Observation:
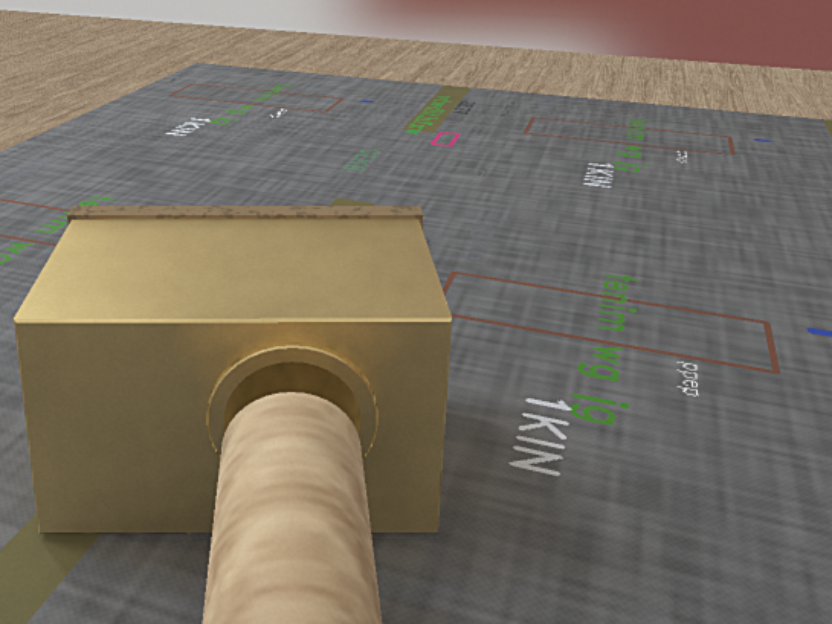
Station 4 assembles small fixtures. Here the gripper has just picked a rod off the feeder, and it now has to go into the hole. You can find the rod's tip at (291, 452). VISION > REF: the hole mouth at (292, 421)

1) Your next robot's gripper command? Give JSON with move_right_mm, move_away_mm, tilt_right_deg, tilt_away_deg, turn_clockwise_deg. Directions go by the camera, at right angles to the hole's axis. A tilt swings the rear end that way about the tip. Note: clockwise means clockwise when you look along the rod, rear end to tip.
{"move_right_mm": 0.3, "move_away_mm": 0.2, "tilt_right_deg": 0, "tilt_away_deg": 0, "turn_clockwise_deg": 0}

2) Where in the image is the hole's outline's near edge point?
(292, 362)

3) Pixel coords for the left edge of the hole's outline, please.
(223, 421)

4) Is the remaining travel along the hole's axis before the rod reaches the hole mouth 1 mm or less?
no

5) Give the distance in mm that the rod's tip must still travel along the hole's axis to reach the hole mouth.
12.0 mm

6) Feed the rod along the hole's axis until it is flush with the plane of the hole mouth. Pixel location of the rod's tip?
(291, 421)

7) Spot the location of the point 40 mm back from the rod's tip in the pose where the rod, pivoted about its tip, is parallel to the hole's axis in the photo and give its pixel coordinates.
(291, 584)

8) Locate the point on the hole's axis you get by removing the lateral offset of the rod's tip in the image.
(292, 452)
